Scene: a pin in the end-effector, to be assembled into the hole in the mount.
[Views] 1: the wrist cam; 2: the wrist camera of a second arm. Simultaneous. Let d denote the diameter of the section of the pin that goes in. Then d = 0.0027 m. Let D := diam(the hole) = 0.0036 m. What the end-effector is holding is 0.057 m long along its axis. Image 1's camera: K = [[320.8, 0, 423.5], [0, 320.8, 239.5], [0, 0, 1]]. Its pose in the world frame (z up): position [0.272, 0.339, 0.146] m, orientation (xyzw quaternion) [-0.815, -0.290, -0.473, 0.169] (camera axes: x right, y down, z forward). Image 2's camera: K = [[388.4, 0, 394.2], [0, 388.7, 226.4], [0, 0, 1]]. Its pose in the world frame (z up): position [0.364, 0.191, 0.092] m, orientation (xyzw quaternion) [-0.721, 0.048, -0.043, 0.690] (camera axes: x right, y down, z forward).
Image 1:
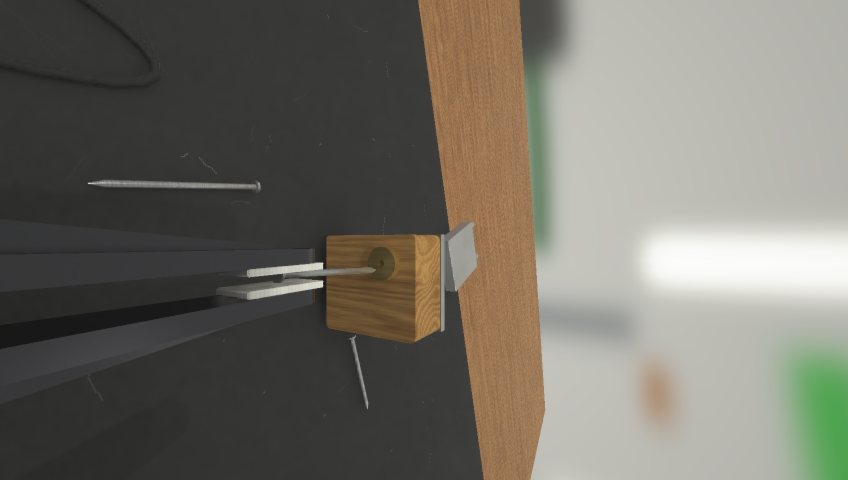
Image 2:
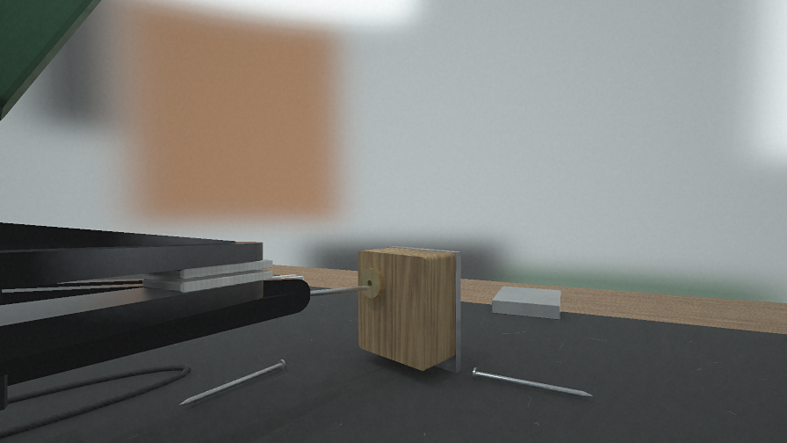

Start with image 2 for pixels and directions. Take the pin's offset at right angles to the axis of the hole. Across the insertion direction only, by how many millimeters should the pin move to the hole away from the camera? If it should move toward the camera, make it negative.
+2.5 mm
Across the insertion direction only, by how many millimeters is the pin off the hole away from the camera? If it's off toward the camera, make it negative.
-2.5 mm
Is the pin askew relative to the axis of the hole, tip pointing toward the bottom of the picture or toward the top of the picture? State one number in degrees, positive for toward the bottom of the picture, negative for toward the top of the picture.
4
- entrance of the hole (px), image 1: [380, 263]
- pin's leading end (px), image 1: [375, 270]
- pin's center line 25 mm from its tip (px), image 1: [341, 271]
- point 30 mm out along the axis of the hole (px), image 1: [336, 268]
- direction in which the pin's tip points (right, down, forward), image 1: [0.44, 0.06, 0.90]
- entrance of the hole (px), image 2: [369, 283]
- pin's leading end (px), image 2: [371, 287]
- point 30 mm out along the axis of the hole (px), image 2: [326, 291]
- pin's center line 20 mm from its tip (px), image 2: [341, 290]
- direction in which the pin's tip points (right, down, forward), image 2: [0.73, 0.03, 0.69]
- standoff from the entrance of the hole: 1.9 mm
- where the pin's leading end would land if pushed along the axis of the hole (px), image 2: [373, 287]
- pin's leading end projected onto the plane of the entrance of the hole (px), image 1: [378, 269]
